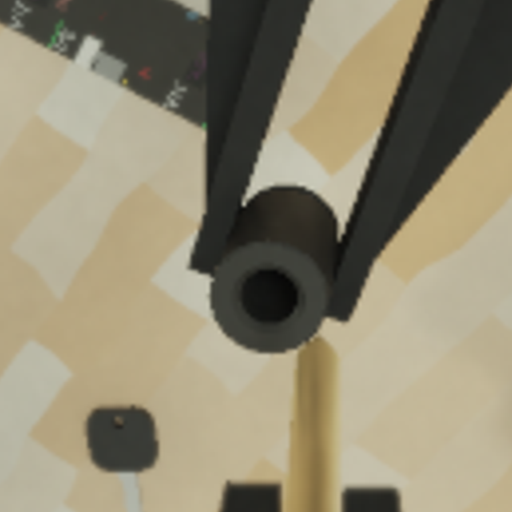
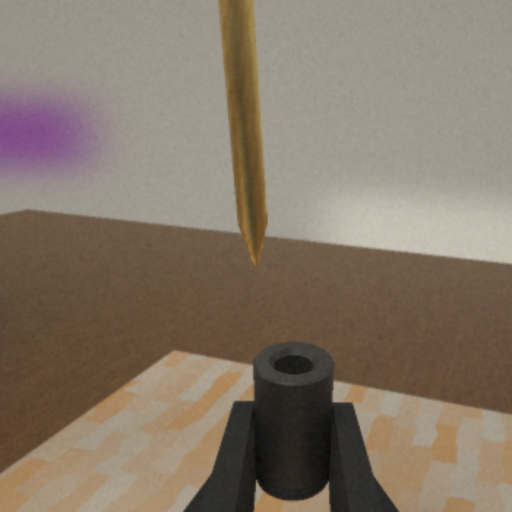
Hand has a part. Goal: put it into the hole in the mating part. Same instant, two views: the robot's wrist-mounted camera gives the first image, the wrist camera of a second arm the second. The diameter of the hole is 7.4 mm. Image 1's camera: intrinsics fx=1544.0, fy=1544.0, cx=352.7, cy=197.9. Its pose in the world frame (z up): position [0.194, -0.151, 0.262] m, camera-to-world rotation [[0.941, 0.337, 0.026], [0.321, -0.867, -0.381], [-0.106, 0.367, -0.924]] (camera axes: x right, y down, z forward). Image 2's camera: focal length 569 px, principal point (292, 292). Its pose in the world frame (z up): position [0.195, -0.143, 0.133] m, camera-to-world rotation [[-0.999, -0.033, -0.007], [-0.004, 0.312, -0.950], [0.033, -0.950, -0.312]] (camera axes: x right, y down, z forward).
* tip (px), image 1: (318, 338)
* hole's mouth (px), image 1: (268, 299)
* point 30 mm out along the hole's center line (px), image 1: (240, 393)
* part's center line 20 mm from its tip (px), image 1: (315, 412)
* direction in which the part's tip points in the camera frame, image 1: [-0.01, -0.28, 0.96]
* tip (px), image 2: (256, 264)
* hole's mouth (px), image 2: (293, 360)
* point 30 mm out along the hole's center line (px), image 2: (295, 203)
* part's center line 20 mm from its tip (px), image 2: (246, 138)
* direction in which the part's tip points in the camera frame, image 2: [0.04, 0.90, 0.43]
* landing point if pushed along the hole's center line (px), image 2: (258, 376)
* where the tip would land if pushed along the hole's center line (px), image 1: (329, 276)

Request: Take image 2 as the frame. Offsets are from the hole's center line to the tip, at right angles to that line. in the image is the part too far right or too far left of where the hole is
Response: too far left

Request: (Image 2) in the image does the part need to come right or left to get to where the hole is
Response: right

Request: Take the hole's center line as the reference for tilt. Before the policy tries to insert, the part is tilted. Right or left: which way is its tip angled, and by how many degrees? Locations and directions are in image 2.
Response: Right, 3 degrees

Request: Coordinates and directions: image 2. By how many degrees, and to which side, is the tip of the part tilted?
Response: 3° to the right

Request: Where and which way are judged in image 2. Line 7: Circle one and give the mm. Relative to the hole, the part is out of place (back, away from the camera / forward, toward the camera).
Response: Forward, toward the camera, 5.4 mm

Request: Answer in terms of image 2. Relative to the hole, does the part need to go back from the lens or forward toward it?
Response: Back from the lens, 5.4 mm.

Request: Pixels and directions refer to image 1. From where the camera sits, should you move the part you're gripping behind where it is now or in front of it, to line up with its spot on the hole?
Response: Behind
